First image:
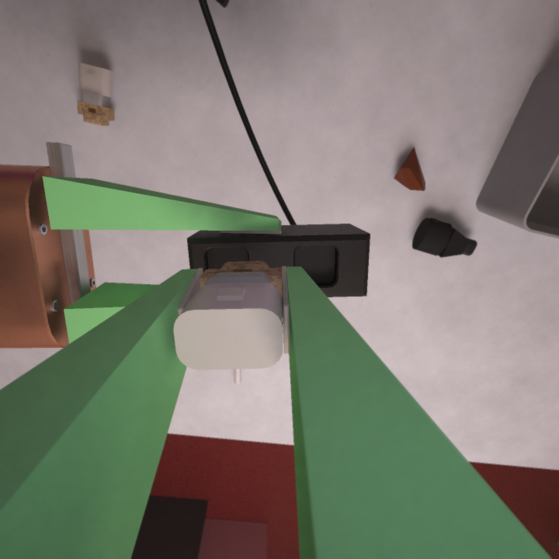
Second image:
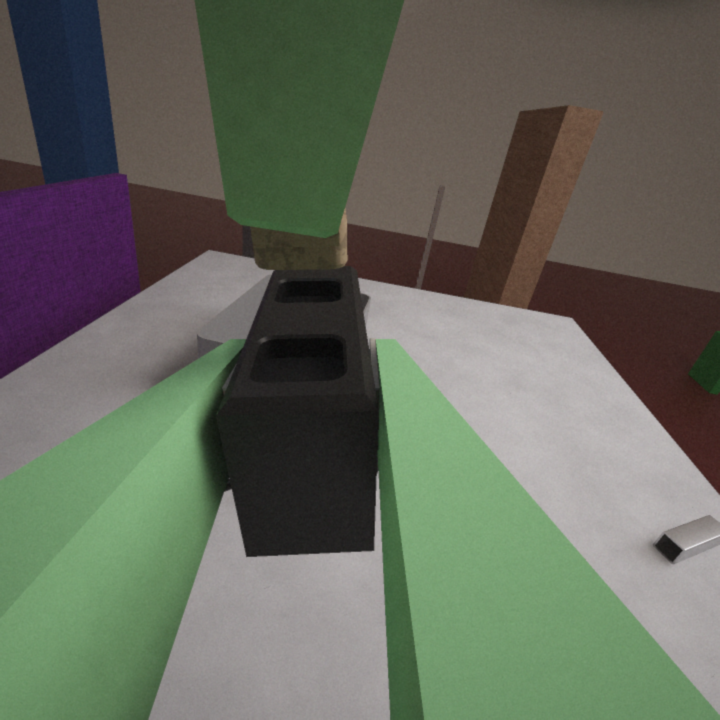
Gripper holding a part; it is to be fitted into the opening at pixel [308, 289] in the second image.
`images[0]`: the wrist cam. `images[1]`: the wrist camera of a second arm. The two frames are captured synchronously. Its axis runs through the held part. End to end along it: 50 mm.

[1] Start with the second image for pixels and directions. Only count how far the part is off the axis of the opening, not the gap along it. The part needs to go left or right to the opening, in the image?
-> Right
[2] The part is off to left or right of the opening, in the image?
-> Left
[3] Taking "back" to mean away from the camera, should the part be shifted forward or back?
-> back
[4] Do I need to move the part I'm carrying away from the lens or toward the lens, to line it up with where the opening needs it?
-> I need to move it away from the lens.
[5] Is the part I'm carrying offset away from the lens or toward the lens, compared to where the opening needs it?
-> It's offset toward the lens.
